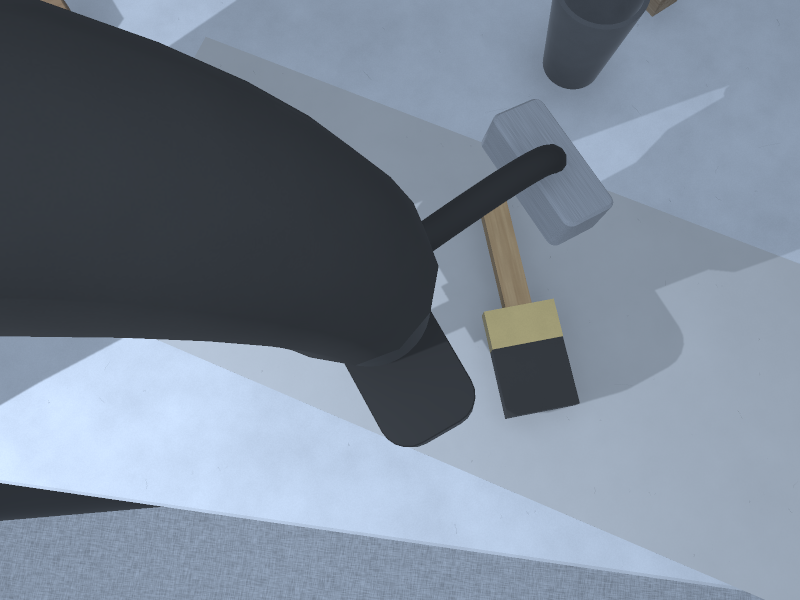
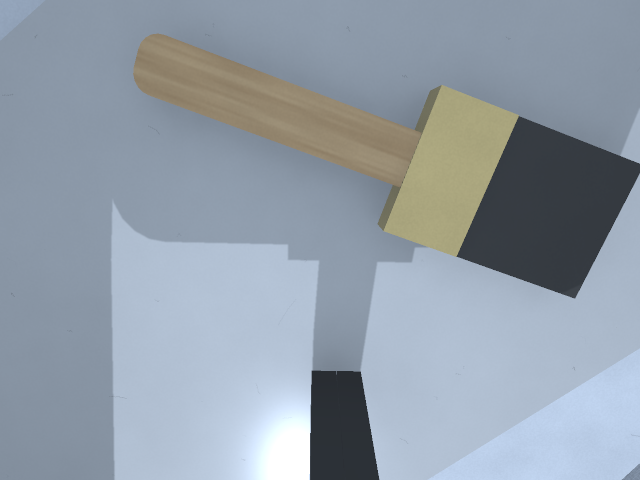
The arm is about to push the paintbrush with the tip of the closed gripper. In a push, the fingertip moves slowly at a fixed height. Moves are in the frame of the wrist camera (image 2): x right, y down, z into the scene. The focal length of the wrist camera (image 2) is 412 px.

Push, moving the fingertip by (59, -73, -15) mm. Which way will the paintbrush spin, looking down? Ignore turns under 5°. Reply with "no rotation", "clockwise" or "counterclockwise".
counterclockwise

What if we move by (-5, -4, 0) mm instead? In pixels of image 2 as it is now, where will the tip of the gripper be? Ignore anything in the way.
(320, 383)

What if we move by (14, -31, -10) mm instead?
(378, 313)

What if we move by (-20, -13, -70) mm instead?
(244, 463)
